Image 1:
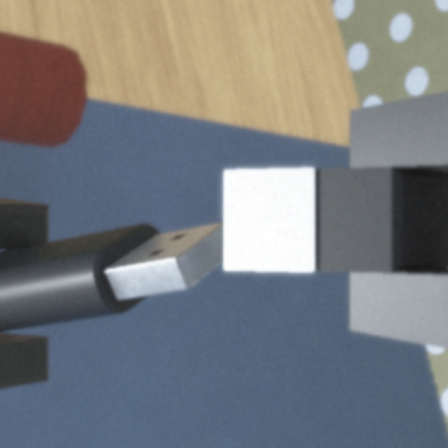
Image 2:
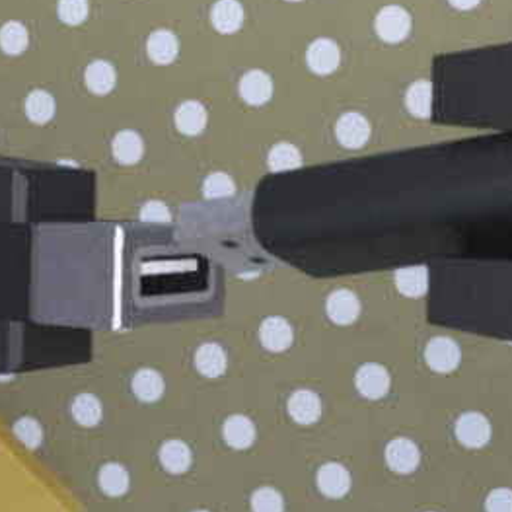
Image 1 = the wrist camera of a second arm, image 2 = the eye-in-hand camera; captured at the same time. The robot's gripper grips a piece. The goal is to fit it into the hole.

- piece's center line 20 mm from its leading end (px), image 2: [351, 218]
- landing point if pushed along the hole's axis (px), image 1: [254, 255]
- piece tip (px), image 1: [207, 254]
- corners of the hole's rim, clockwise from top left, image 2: [140, 256], [209, 252], [208, 291], [139, 297]
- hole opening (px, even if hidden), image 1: [267, 219]
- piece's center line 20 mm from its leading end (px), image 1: [92, 274]

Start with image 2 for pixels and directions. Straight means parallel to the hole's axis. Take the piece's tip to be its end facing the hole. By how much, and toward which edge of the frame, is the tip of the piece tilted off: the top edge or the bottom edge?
8.8° toward the bottom edge

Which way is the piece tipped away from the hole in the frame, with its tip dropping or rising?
dropping
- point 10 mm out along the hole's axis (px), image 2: [240, 278]

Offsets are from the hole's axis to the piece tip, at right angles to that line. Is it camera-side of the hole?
Yes.

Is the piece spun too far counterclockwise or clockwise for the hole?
Clockwise

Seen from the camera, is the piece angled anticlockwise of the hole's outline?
No
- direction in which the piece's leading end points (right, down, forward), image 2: [-0.88, 0.14, 0.46]
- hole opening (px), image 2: [175, 274]
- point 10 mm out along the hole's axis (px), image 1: [205, 219]
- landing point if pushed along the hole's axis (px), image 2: [160, 237]
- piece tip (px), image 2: [208, 240]
